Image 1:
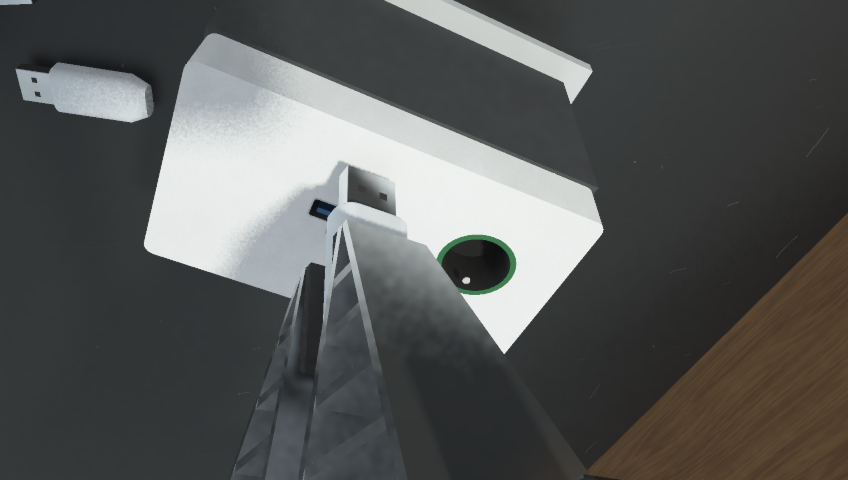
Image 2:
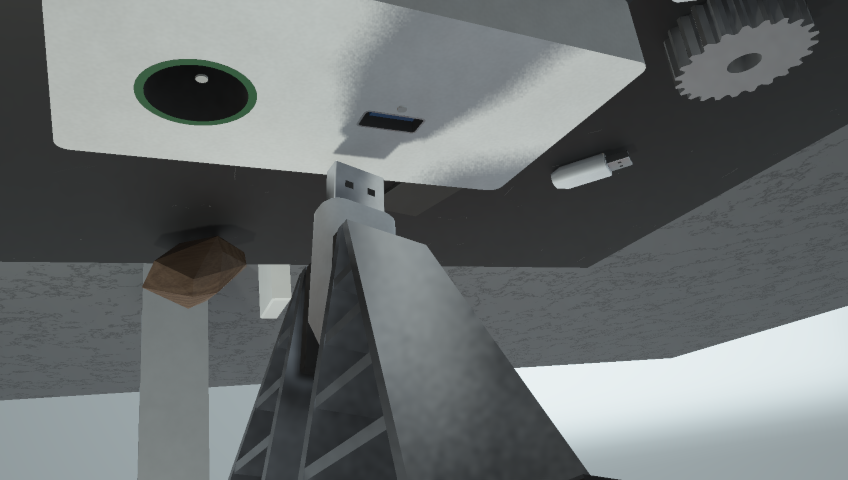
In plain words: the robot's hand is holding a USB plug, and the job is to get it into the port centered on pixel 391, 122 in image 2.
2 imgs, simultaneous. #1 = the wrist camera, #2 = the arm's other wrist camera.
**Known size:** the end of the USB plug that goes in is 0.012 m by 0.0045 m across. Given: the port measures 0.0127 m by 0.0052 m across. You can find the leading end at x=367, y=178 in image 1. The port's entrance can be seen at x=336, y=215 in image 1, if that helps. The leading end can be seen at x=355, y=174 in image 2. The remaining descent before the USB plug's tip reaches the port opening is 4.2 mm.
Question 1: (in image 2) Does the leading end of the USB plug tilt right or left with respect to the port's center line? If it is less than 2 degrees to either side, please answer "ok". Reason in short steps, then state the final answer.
Leading end at x=355, y=174
10 mm back along its center line: x=355, y=210
If it were straight, that would be at x=359, y=215
The difference has a component of 3.4 px left
At about 4.68 px/mm, that's 3.4 / 4.68 = 0.7 mm
Its tail end leans asin(0.7 / 10) = 4° that way, so its leading end points right
Answer: right
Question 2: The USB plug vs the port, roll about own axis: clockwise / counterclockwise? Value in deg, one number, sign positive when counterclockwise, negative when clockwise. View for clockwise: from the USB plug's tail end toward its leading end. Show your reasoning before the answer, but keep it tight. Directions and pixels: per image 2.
Across its leading end, its midline runs from x=331, y=165 to x=379, y=183
Matched to the port, that would run from x=329, y=167 to x=380, y=181
So it's rolled about 8° clockwise
Answer: -8
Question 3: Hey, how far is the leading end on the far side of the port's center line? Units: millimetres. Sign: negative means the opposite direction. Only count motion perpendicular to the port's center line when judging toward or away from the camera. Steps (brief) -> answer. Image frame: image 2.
Image 2: leading end at x=355, y=174, port at x=391, y=122
Image 1: leading end at x=367, y=178, port at x=336, y=215
Let g be the gap along the axis, d the offset away from image 2's camera, and s the offset to the right in image 2
s ≈ -8.7 mm
In image 2 it looks 10.4 mm out along the axis: 0.86 g + 0.51 d + 0.02 s = 10.4
In image 1 it looks -9.4 mm out along the axis: 0.62 g - 0.76 d + 0.2 s = -9.4
Solving: g = 4.3 mm, d = 13.6 mm
Answer: 13.6
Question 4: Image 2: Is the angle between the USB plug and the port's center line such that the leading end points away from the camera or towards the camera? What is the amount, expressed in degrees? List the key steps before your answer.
If it were straight, the USB plug would be seen about 63° from end-on
It's seen about 48° from end-on
Its tail end leans 63 - 48 = 15° towards the camera, so its leading end points away from the camera
Answer: 15 degrees away
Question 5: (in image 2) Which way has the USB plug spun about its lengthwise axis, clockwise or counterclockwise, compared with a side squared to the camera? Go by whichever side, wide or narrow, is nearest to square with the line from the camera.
clockwise
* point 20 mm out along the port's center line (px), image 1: x=324, y=270
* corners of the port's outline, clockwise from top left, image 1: x=315, y=198, x=365, y=216, x=357, y=231, x=308, y=214
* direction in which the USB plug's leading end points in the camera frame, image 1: [-0.05, -0.81, 0.58]
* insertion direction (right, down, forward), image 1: [0.02, -0.63, 0.77]
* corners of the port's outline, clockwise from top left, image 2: x=366, y=111, x=424, y=119, x=413, y=132, x=357, y=124
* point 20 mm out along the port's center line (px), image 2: x=402, y=211
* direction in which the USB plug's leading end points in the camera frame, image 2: [-0.05, -0.81, 0.58]
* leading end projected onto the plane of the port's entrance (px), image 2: x=354, y=157
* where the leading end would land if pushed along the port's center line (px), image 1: x=369, y=168
